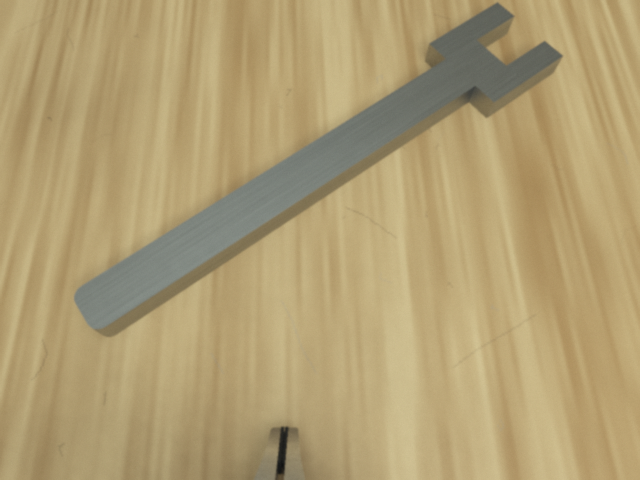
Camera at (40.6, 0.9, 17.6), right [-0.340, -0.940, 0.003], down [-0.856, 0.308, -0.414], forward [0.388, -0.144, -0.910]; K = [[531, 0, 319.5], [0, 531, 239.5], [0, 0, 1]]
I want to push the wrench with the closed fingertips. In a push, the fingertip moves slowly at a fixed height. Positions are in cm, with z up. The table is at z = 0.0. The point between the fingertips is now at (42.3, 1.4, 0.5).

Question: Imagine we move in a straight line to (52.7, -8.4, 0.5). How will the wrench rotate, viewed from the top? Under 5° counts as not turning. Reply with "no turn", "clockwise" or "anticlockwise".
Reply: anticlockwise

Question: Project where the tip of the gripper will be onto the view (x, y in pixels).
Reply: (431, 90)

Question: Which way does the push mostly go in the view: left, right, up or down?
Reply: up

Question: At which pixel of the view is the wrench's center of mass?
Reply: (354, 146)
